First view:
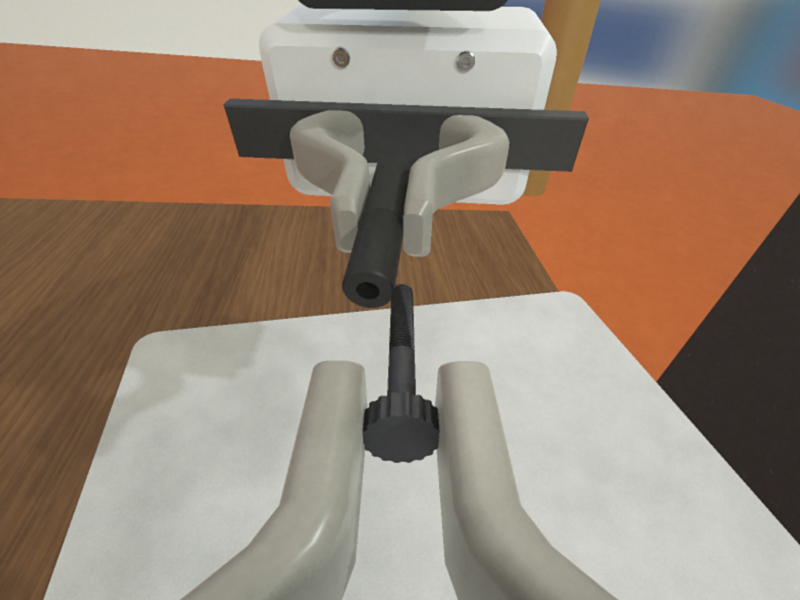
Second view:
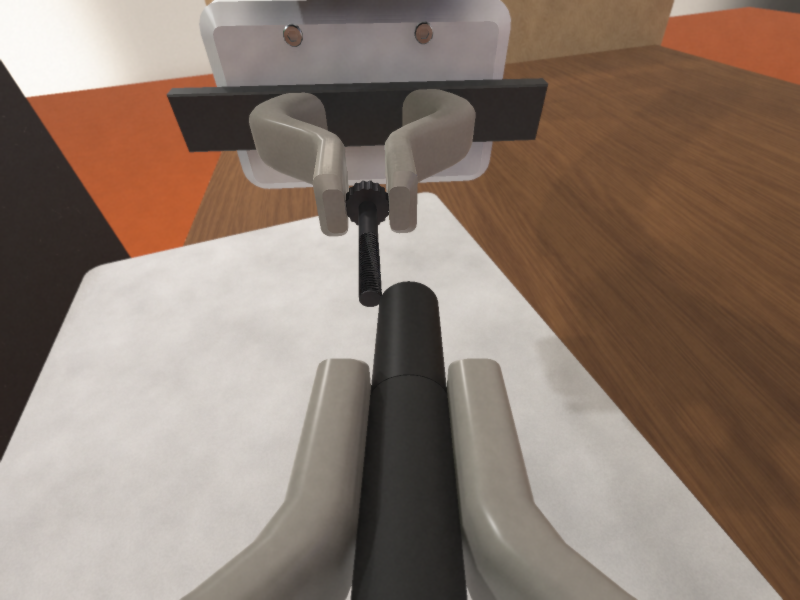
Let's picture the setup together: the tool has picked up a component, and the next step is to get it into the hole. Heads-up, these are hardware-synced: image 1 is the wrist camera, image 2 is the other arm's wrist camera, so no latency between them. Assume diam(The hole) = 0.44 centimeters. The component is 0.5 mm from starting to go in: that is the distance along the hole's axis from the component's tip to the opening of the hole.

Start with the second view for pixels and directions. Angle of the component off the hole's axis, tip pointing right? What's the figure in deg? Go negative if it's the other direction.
6
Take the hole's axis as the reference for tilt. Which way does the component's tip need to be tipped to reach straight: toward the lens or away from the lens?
Toward the lens, by 8°.
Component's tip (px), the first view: (402, 292)
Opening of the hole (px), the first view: (367, 290)
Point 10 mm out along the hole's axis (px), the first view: (358, 332)
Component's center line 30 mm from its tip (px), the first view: (401, 435)
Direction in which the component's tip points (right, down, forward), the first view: [0.00, -0.60, 0.80]
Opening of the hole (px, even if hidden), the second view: (408, 304)
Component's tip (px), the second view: (370, 299)
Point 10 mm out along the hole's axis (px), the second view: (408, 271)
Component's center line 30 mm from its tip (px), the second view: (367, 202)
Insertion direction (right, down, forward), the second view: [-0.01, 0.60, -0.80]
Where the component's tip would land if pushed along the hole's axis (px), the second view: (370, 301)
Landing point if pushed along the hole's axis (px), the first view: (402, 290)
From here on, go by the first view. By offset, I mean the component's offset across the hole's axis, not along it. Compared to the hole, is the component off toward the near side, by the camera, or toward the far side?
Toward the near side, 1.7 mm.
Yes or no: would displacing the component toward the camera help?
No
